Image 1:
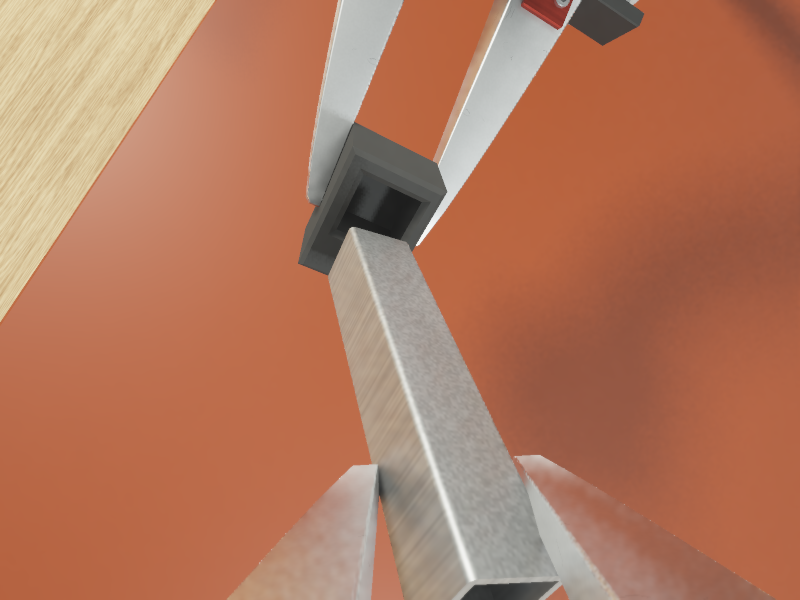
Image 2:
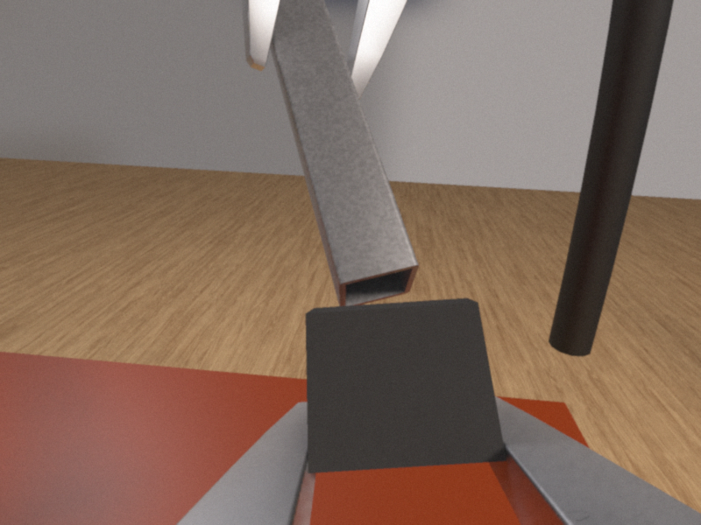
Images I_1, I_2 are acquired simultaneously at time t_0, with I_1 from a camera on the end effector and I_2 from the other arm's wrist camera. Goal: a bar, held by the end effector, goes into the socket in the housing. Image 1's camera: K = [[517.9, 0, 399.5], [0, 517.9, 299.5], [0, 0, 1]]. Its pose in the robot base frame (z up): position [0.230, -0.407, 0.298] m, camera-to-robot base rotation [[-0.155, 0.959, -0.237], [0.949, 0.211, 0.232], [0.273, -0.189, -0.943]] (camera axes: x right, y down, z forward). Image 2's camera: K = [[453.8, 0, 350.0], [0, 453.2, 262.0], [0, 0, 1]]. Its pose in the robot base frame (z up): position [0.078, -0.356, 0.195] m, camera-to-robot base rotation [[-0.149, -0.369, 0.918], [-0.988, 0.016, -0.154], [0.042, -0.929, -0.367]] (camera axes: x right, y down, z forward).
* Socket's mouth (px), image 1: [378, 218]
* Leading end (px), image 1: [368, 261]
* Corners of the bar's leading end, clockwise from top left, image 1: [350, 225], [409, 243], [383, 293], [326, 279]
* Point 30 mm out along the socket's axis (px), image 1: [381, 264]
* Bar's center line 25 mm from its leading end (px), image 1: [385, 311]
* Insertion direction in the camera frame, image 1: [-0.06, -0.55, 0.83]
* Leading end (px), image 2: [377, 288]
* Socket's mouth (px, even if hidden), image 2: [384, 324]
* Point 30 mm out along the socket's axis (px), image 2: [374, 210]
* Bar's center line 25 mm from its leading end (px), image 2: [352, 207]
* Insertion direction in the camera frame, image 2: [0.06, 0.91, -0.40]
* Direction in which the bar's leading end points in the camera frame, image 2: [0.26, 0.88, -0.39]
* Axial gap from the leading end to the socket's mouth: 12.4 mm
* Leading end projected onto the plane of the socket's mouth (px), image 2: [381, 335]
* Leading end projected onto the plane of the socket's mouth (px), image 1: [367, 243]

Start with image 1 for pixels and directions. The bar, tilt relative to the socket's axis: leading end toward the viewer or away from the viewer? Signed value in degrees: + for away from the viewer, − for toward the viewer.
-5

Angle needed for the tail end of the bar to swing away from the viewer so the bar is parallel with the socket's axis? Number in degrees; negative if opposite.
-5

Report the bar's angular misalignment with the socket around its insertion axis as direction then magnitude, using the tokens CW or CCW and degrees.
CCW 2

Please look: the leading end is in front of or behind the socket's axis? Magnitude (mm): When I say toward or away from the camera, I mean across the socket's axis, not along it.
Behind, 8.7 mm

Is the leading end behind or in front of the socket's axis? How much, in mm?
Behind, 8.7 mm

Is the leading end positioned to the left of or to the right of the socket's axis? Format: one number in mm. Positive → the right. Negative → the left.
-4.0

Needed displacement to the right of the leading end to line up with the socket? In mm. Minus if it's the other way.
+4.0

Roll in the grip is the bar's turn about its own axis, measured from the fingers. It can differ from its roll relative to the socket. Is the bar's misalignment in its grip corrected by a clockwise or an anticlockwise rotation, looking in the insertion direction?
Anticlockwise

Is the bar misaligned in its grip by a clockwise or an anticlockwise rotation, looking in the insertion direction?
Clockwise

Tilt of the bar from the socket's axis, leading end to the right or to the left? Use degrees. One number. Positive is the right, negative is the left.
-10
